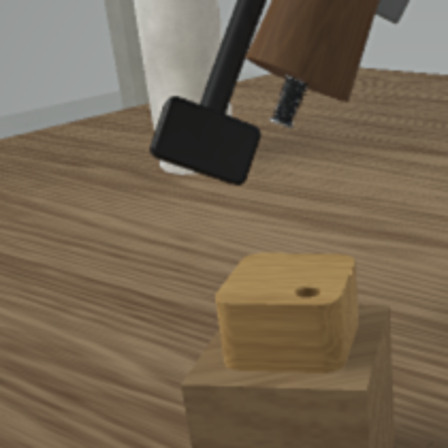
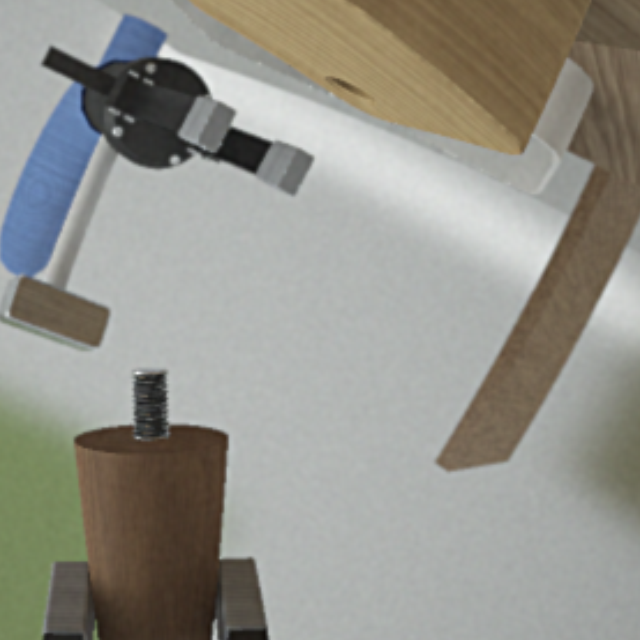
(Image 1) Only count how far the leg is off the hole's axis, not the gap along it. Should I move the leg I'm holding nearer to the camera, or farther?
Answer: I should move it farther.
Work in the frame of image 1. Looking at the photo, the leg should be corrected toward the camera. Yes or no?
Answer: No
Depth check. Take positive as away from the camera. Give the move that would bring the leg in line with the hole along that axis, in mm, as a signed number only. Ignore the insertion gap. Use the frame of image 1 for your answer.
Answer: +21
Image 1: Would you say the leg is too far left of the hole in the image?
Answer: Yes
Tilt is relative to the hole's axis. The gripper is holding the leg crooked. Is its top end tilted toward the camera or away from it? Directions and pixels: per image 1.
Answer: away
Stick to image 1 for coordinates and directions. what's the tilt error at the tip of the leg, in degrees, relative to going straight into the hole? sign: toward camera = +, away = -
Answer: +15°
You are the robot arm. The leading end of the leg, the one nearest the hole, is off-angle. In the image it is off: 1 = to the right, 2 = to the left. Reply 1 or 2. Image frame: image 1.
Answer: 2
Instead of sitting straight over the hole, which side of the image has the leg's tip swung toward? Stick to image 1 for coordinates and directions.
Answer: Left
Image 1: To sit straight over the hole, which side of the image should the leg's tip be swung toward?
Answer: Right
